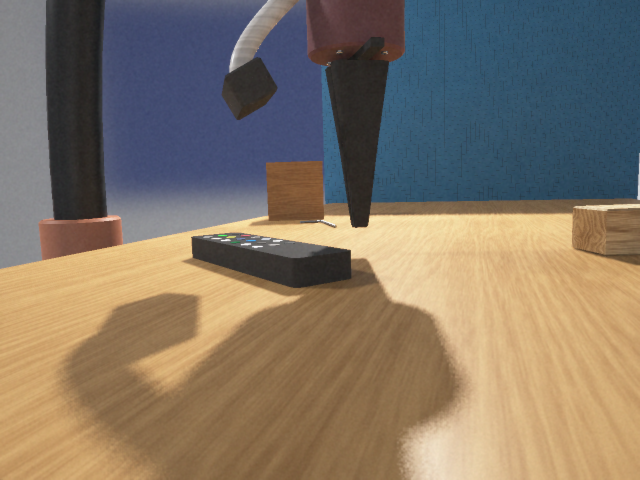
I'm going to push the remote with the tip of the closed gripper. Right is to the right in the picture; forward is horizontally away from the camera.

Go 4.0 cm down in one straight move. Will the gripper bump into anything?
Yes
